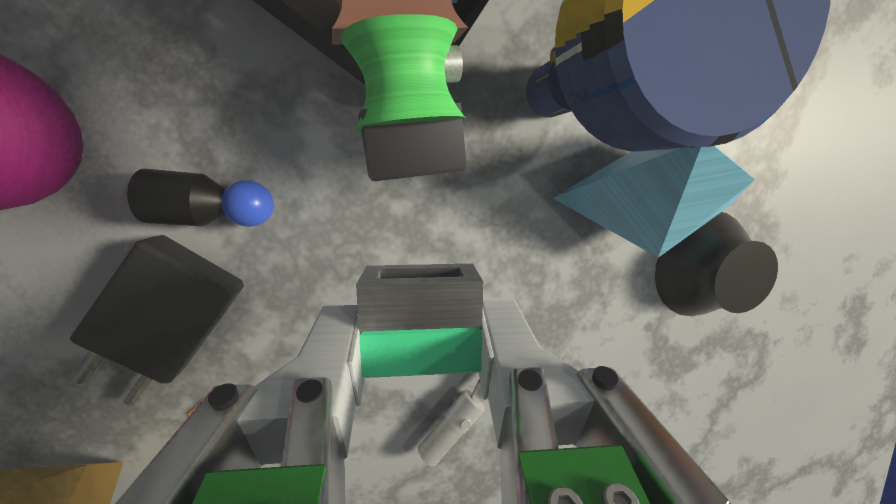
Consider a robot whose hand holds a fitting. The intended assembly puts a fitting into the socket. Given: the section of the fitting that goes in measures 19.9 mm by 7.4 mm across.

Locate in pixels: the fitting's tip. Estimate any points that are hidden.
x=417, y=175

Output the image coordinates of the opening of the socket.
x=420, y=272

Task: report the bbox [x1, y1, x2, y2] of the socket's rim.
[376, 267, 463, 278]

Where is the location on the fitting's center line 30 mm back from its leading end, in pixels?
x=397, y=17

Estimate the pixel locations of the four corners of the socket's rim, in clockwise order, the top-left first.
x=380, y=269, x=459, y=267, x=463, y=276, x=376, y=278

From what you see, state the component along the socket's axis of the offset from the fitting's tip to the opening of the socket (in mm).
23.7 mm

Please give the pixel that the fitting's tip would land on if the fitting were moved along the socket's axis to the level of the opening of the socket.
x=419, y=281

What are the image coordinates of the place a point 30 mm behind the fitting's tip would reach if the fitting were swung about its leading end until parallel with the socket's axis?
x=414, y=18

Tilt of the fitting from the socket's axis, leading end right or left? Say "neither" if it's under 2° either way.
right

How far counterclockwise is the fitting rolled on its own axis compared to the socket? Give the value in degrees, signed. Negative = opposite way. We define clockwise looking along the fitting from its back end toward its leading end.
13

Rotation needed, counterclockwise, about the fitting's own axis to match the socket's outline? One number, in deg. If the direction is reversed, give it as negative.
-13

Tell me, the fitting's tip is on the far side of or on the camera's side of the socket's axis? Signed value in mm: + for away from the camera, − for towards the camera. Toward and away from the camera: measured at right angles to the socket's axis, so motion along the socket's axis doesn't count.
-7.4

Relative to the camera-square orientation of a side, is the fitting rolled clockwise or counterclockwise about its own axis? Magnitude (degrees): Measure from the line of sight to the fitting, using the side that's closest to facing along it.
counterclockwise, 12°

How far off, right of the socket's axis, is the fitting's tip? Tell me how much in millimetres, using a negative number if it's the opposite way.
-0.2
